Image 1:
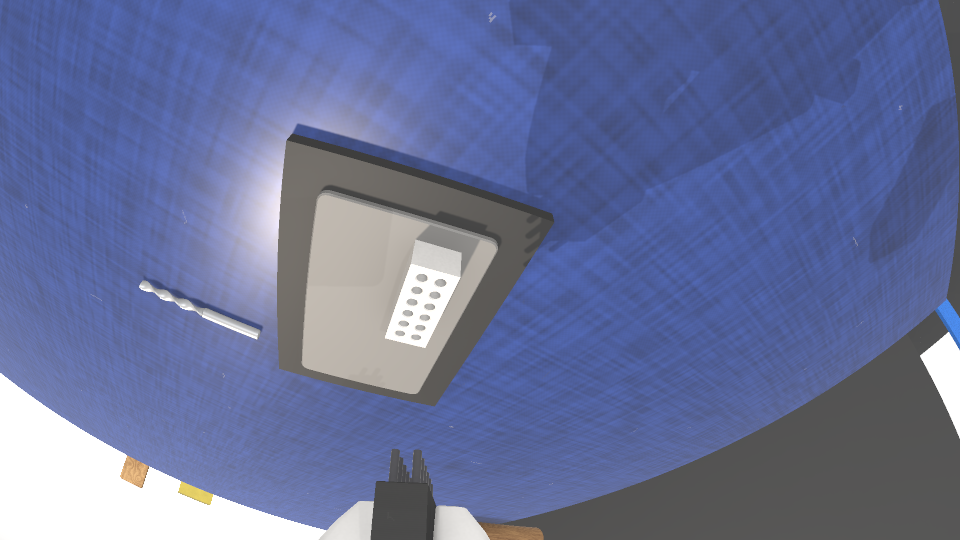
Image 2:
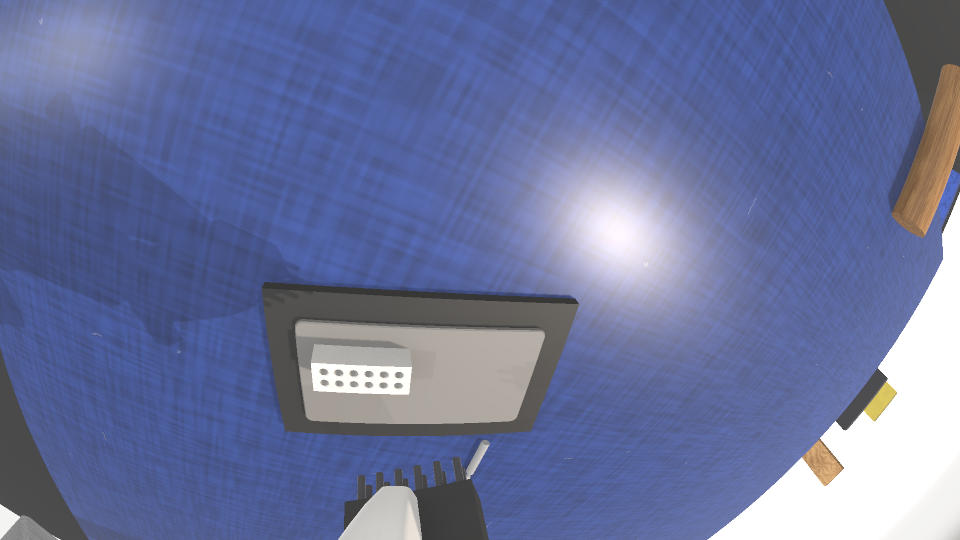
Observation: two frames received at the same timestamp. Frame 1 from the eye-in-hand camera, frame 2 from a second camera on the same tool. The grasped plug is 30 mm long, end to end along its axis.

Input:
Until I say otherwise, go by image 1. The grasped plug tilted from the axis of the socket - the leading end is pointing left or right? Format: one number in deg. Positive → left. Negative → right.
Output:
+0.9

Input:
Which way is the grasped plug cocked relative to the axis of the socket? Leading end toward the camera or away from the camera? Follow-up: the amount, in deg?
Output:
1.7° away

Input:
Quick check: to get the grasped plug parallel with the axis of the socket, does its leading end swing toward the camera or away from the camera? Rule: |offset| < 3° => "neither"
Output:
neither

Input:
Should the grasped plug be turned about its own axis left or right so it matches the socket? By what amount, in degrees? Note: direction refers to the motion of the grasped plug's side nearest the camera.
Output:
21.4° right

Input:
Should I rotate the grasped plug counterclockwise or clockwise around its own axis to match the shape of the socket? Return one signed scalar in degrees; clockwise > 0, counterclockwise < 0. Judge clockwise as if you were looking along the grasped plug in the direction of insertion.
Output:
+21.4

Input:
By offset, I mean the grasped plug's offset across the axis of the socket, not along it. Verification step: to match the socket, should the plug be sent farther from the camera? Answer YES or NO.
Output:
NO

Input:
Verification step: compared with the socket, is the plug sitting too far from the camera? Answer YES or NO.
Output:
YES
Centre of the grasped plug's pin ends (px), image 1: (414,469)
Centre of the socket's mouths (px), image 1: (418,310)
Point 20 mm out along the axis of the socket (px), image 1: (411,371)
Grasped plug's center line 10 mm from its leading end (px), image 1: (412,506)
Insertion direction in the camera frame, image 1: [0.00, -0.69, 0.72]
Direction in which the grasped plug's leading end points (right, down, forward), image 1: [-0.02, -0.67, 0.74]
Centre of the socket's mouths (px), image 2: (361,379)
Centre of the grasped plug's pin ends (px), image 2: (410,473)
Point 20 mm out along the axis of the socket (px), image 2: (360,425)
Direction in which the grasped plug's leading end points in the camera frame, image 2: [-0.17, -0.47, 0.86]
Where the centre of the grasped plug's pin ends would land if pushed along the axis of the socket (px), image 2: (400,368)
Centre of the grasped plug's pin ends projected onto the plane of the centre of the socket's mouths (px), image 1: (426,341)

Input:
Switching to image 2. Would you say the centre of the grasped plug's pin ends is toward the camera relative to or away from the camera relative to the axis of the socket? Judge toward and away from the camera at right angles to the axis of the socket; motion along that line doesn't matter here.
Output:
Toward

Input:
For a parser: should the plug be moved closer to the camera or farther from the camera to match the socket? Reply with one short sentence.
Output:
It should be moved farther from the camera.
